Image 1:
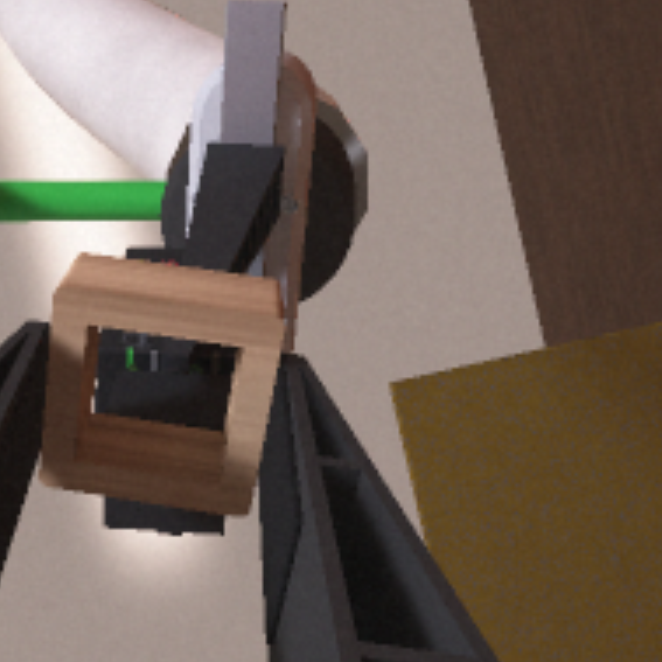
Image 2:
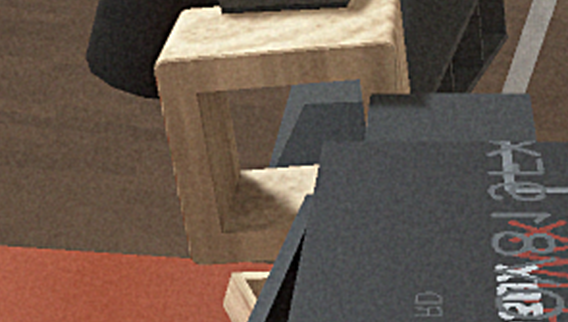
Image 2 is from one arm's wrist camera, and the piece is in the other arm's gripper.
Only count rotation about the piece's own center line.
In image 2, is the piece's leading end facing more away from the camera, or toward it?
Toward
